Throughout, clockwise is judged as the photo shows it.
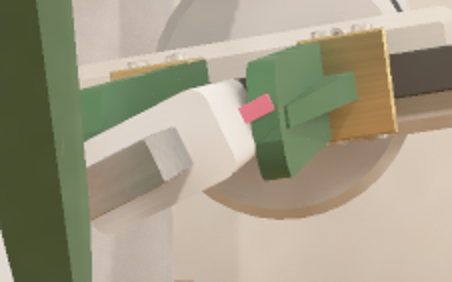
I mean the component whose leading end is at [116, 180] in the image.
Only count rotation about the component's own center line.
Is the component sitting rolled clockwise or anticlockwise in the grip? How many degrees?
anticlockwise, 18°
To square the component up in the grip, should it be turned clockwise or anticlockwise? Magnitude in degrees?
clockwise, 18°
